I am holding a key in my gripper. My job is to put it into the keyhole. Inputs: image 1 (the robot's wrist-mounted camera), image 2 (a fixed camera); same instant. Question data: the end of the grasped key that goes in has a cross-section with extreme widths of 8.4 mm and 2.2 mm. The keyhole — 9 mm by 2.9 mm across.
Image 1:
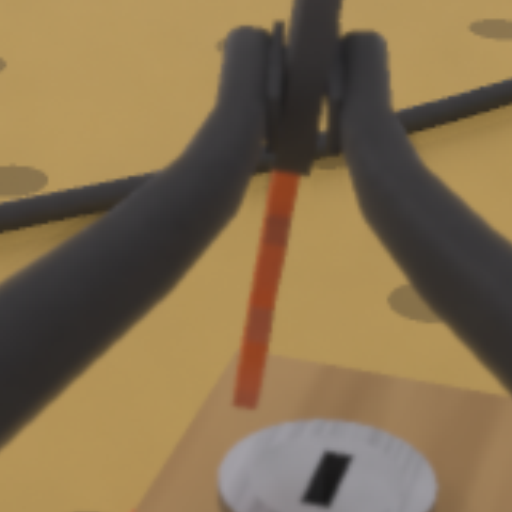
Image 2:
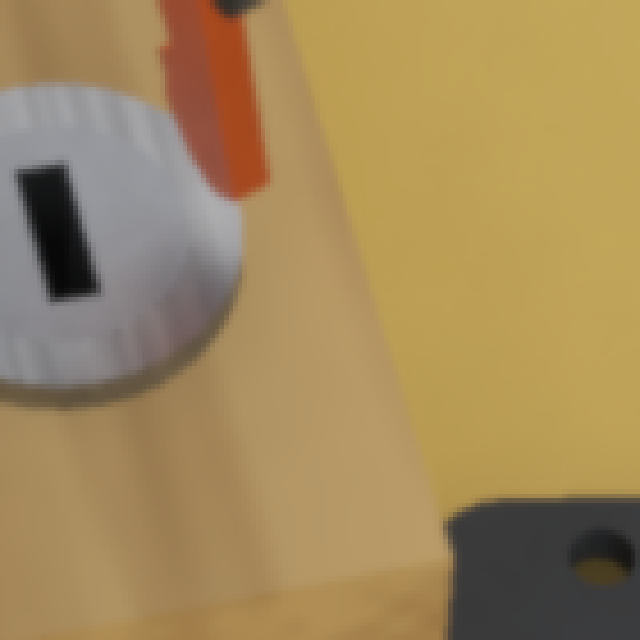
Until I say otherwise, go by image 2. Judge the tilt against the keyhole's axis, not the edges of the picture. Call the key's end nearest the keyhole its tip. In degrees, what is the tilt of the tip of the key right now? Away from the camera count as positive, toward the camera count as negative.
+5°

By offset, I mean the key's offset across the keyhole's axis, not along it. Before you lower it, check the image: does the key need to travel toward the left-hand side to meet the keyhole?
Yes

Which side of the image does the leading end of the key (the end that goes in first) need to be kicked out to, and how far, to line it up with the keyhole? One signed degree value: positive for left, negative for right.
6°

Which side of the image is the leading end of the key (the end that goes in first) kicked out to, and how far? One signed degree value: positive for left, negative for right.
-6°

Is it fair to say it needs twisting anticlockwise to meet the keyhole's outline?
No

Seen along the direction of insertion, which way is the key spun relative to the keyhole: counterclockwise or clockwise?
It's spun counterclockwise.

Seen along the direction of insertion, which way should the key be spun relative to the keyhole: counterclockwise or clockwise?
It should be spun clockwise.
